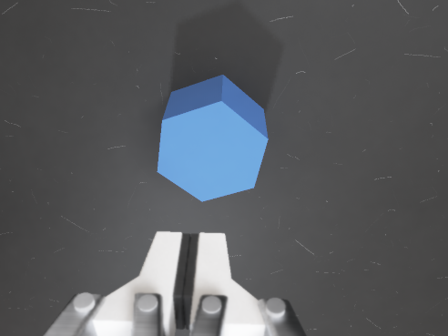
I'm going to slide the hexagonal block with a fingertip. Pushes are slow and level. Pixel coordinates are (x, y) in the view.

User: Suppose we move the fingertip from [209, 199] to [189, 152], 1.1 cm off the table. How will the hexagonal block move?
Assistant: It slides, and turns clockwise by about 20° (seen from above).
